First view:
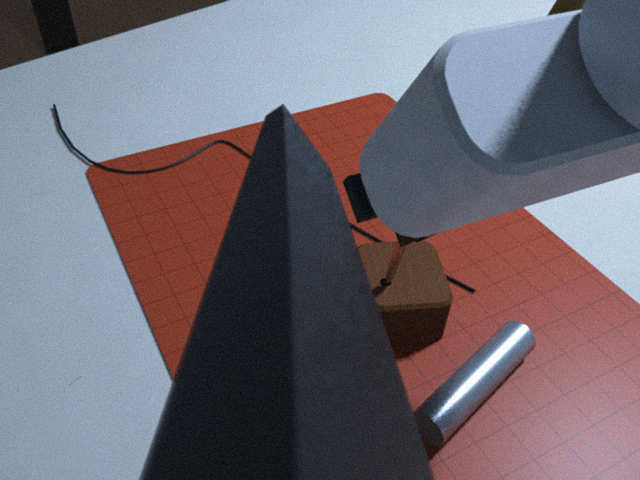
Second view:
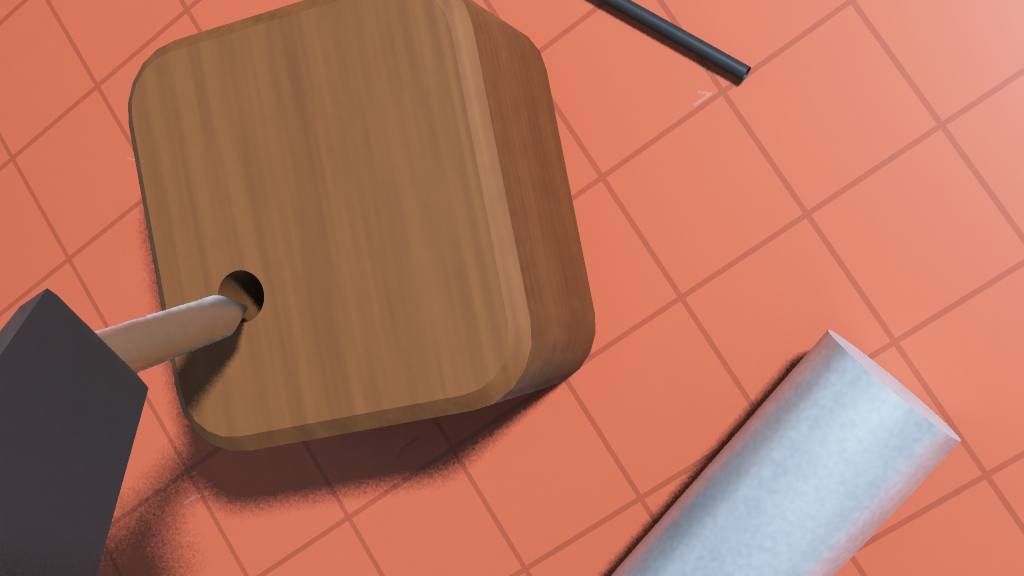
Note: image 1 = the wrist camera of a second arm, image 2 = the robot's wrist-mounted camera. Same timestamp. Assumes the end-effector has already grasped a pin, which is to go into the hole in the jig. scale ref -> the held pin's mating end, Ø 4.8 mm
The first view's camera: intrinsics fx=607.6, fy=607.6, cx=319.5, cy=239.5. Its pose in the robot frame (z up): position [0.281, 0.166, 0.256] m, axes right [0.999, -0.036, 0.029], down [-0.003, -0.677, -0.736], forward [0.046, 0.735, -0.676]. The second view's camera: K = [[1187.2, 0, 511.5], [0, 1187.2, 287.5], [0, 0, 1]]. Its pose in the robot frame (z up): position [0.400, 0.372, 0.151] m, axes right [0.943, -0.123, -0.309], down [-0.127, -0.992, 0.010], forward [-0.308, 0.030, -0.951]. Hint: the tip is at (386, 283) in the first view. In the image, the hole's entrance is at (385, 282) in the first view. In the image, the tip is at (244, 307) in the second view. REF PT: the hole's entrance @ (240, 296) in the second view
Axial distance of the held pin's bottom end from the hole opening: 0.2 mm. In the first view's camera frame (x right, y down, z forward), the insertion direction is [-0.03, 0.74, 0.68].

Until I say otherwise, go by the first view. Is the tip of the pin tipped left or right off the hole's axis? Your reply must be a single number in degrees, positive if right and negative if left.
-8
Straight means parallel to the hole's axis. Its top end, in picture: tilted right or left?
right
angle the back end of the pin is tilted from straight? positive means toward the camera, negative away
+6°
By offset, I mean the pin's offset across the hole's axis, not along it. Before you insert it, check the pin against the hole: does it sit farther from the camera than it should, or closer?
Closer
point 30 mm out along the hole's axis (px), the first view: (391, 238)
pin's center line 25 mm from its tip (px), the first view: (398, 253)
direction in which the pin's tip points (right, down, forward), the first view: [-0.14, 0.64, 0.76]
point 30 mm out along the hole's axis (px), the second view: (67, 302)
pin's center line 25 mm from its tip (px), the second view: (137, 345)
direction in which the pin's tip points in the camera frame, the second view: [0.18, -0.13, 0.97]
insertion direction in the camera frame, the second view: [0.31, -0.01, 0.95]
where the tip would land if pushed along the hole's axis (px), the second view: (245, 307)
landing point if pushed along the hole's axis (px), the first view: (386, 283)
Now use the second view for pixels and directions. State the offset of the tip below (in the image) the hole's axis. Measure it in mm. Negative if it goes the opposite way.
1
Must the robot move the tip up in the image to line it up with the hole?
yes
